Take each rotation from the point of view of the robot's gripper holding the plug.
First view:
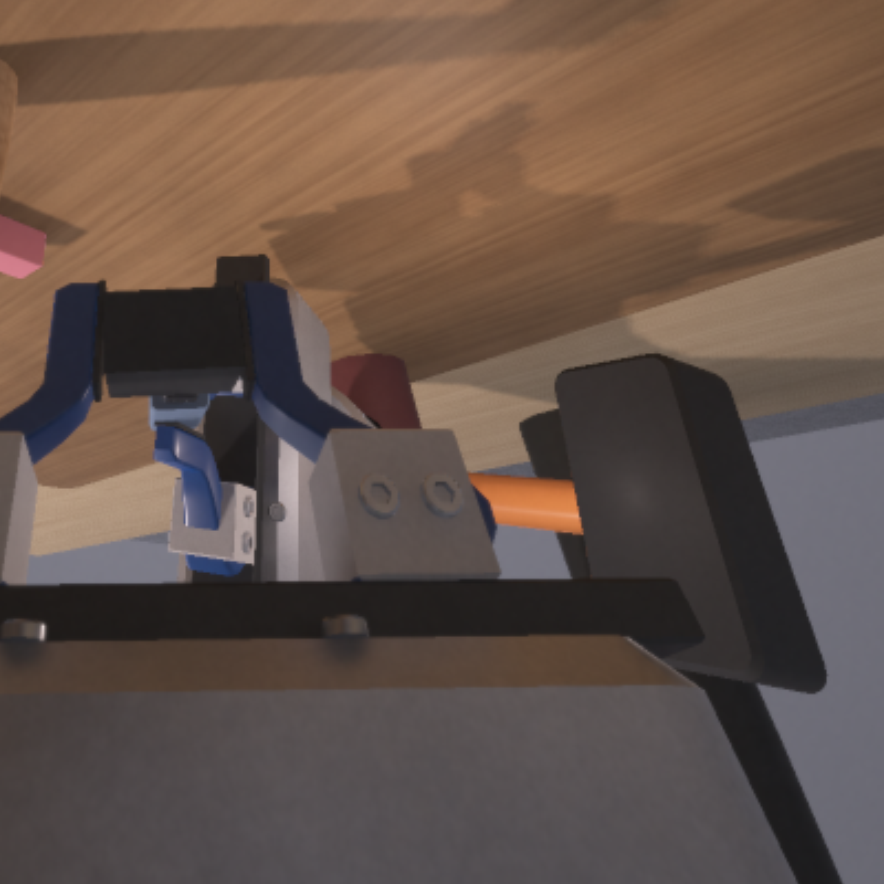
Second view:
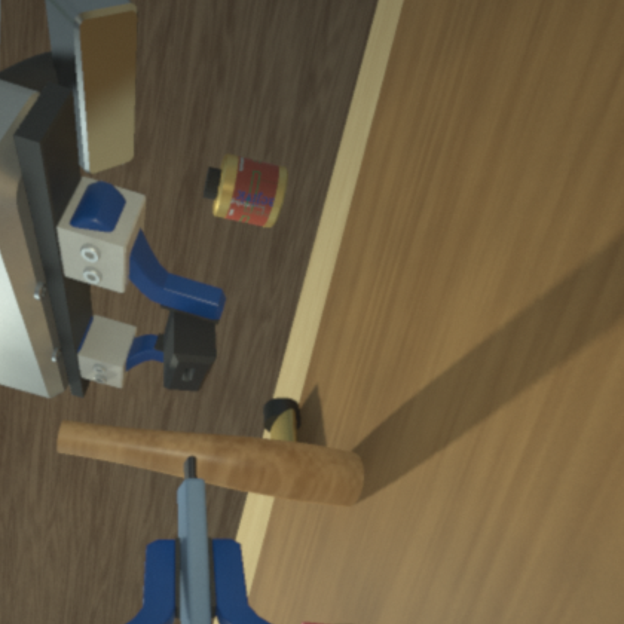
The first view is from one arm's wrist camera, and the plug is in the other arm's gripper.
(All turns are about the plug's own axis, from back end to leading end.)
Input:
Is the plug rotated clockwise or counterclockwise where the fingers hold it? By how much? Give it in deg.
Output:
10° clockwise
